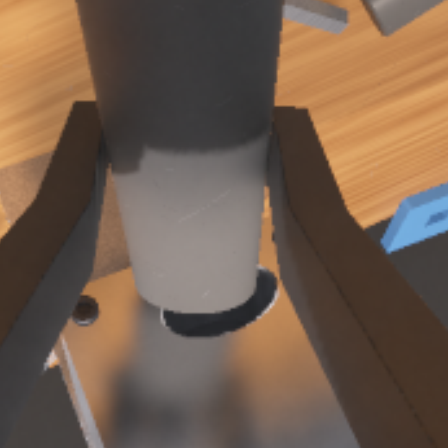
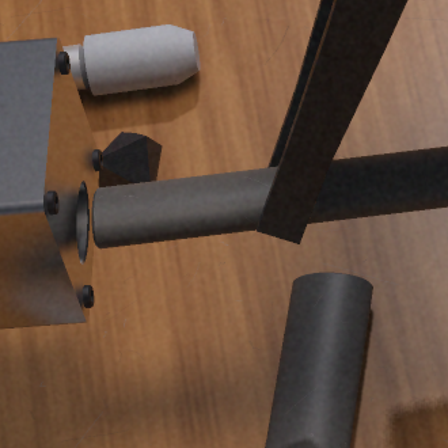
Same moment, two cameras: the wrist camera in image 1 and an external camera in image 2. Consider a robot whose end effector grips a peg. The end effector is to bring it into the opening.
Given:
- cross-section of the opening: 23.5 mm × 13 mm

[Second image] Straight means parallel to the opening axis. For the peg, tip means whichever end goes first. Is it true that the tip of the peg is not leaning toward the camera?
No
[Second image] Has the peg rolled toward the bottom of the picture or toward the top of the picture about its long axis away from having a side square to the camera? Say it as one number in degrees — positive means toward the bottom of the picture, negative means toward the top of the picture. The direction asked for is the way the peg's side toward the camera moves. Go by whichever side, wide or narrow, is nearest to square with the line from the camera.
28
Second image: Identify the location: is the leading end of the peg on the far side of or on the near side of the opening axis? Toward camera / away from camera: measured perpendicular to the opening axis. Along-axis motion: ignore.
far side
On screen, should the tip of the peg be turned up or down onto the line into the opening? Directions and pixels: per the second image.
up
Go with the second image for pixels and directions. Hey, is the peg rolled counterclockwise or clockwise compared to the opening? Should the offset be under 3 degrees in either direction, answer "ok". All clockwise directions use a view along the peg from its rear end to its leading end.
clockwise
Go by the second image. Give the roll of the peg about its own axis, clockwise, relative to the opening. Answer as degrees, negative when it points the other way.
25
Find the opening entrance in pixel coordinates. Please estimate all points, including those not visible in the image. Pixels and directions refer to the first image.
(220, 299)
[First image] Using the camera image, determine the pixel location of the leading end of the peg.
(195, 284)
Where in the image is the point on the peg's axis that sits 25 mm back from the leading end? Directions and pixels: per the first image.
(191, 225)
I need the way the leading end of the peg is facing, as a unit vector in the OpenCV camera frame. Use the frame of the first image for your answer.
[0.12, 0.52, 0.85]
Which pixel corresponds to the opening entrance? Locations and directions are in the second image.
(83, 222)
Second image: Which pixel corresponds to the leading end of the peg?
(96, 218)
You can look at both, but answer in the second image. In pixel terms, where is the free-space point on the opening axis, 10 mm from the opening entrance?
(121, 219)
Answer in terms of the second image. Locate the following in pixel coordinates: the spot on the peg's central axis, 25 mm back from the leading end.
(193, 206)
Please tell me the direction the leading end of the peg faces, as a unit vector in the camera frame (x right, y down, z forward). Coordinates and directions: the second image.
[-0.99, 0.12, -0.02]
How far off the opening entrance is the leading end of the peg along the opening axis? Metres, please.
0.0025 m
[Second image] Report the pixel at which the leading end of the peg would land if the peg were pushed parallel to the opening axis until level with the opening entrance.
(87, 219)
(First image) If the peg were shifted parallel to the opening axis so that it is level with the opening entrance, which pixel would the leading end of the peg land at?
(194, 289)
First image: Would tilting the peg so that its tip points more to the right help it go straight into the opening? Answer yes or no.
no
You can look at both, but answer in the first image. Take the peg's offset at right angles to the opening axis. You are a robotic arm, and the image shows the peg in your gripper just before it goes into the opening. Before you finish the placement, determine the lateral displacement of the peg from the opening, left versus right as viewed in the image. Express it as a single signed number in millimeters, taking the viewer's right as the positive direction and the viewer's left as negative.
-5.2 mm
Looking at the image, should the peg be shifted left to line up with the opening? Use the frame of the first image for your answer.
No
